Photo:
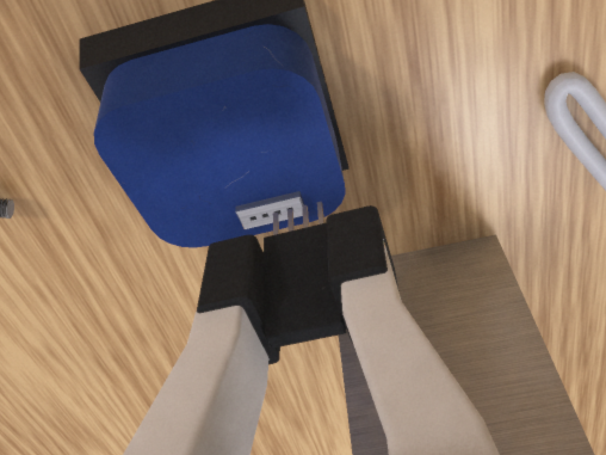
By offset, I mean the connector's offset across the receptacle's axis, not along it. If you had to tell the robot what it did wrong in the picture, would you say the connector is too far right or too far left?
I'd say it's too far right.
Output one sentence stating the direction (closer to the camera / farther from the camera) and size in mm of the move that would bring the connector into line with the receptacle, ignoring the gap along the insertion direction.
Move it 20.2 mm farther from the camera.
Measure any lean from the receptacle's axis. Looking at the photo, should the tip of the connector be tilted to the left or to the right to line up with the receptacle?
To the left.
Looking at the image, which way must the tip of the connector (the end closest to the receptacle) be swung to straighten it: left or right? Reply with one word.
left
